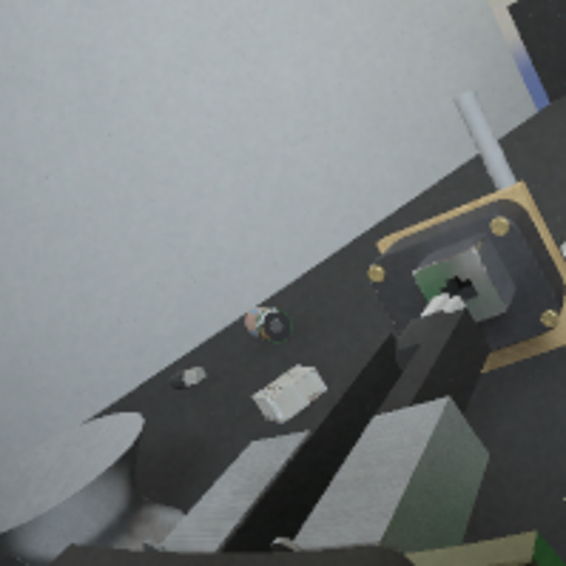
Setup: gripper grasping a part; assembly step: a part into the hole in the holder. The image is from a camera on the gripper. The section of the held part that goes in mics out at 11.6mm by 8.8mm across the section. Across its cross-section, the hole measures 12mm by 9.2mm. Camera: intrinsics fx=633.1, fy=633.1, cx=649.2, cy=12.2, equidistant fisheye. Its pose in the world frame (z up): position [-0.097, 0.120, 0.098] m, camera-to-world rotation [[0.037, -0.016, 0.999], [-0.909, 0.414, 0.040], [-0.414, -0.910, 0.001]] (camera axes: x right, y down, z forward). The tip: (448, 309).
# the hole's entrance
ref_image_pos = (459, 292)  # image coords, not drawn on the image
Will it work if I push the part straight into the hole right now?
Yes. It's lined up and straight, so slide it straight in.
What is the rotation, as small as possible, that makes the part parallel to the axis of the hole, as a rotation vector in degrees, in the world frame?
[0, 0, 0]
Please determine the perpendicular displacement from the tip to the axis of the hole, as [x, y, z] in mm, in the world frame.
[0.0, 0.0, 0.0]
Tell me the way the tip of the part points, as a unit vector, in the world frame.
[1.00, 0.07, 0.00]
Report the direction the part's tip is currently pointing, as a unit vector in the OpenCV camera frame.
[-0.03, 0.02, 1.00]
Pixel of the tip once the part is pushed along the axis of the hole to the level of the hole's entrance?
(459, 292)
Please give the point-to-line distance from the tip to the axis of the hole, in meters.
0.0000
